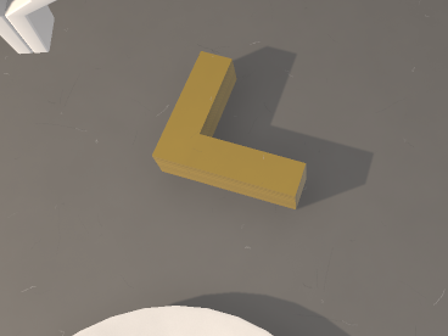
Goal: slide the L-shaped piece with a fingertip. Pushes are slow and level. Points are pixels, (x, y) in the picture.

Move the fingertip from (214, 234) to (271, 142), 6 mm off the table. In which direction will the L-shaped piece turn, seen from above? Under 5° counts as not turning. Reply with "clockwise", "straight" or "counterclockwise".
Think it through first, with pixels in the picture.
In the picture, it goes mostly up.
The center of mass is at (220, 140). Projected to the push's height, it's at (222, 145).
The push's line passes right of the center of mass.
Pushing up, right of the center of mass, turns it counterclockwise.
Answer: counterclockwise
